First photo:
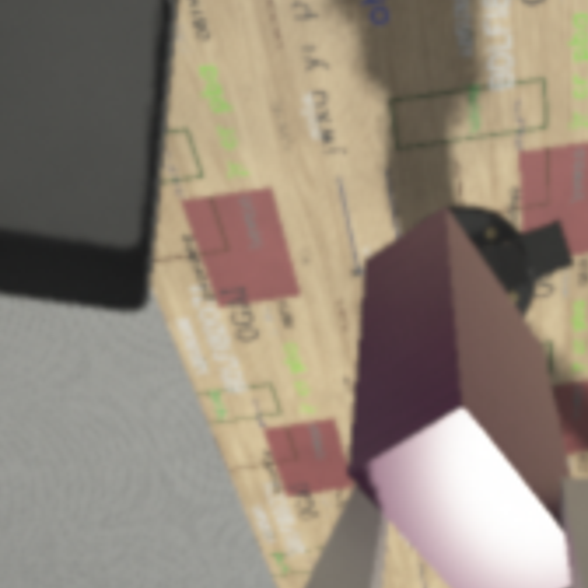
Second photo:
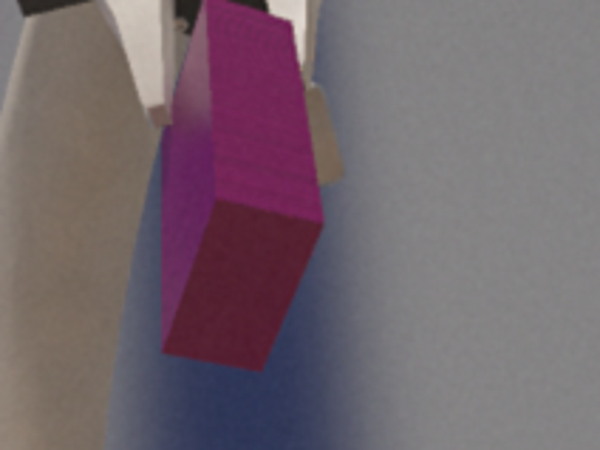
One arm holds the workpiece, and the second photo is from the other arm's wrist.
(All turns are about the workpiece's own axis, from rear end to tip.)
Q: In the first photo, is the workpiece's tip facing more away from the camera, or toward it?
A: away
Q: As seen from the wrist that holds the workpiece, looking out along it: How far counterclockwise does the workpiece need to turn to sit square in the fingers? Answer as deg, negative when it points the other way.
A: -31.8
